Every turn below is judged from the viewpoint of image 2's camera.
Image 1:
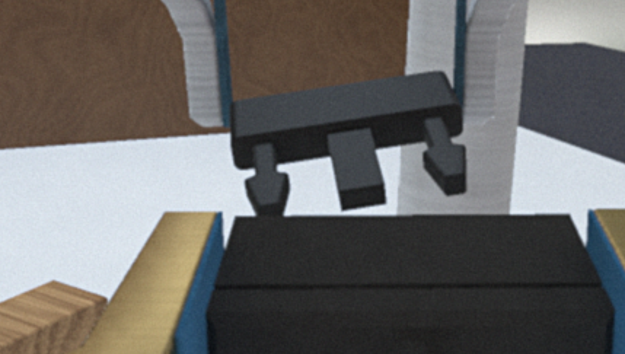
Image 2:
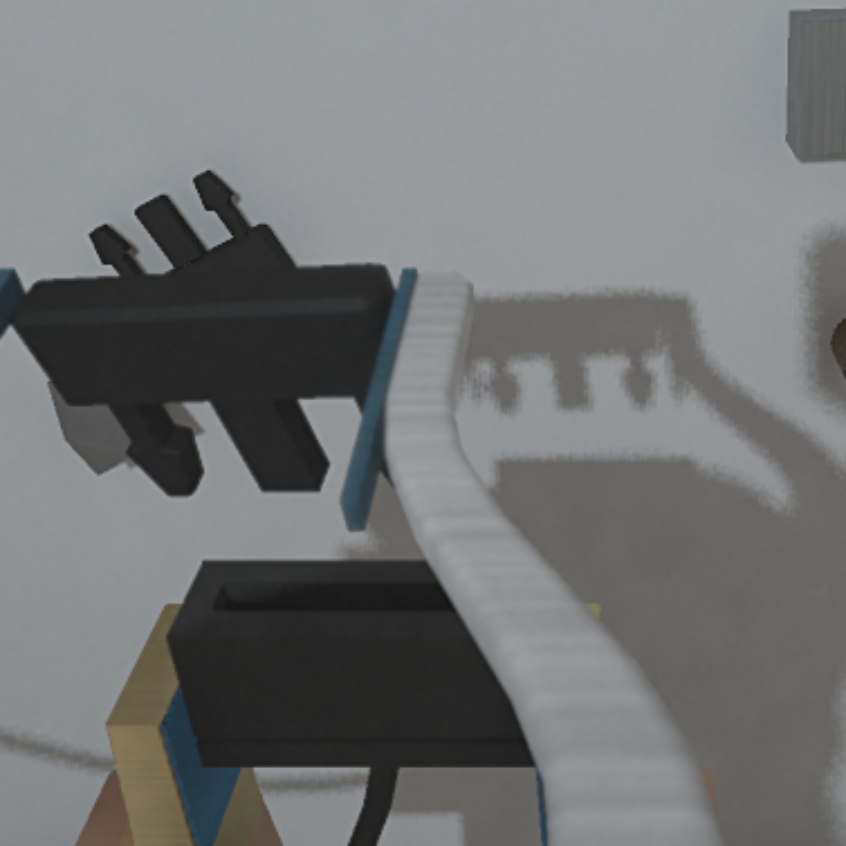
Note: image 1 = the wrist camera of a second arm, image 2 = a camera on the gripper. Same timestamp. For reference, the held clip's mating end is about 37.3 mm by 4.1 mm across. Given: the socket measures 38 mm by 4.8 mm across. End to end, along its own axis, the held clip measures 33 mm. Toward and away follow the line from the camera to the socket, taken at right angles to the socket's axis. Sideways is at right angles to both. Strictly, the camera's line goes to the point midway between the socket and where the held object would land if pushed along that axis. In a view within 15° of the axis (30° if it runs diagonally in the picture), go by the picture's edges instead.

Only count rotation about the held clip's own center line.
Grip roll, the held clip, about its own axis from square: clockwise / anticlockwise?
clockwise
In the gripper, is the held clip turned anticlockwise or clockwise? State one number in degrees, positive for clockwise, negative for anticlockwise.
+5
